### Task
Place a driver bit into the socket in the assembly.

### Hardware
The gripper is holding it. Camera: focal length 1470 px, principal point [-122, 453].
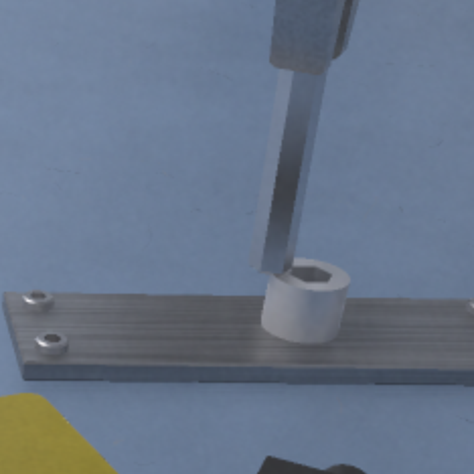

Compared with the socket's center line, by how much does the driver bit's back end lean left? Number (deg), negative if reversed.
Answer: 1.2

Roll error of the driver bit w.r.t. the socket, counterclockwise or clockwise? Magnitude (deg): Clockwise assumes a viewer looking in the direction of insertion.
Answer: Clockwise, 12.6°

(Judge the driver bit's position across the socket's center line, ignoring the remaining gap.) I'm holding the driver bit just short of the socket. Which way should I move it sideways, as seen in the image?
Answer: Right.

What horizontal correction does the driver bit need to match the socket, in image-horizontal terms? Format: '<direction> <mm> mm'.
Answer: right 7.0 mm

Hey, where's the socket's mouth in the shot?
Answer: [310, 274]

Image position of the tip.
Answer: [269, 268]

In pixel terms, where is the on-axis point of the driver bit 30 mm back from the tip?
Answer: [298, 98]

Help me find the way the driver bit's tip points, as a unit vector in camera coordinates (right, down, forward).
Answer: [-0.03, 0.87, 0.49]

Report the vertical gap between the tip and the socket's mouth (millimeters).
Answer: 0.3 mm

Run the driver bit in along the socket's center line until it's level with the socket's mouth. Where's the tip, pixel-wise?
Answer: [269, 269]

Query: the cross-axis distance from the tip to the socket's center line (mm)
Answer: 7.1 mm
